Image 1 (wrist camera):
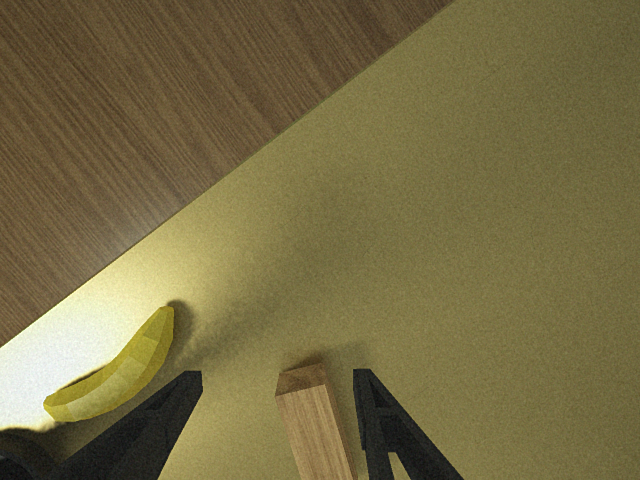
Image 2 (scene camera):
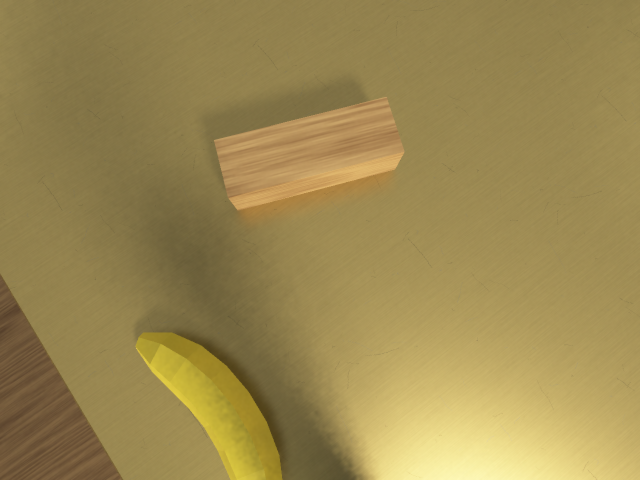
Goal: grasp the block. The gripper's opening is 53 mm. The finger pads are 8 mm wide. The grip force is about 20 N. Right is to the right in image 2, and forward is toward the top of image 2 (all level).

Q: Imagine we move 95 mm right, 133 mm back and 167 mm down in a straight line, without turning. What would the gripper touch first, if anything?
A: The banana
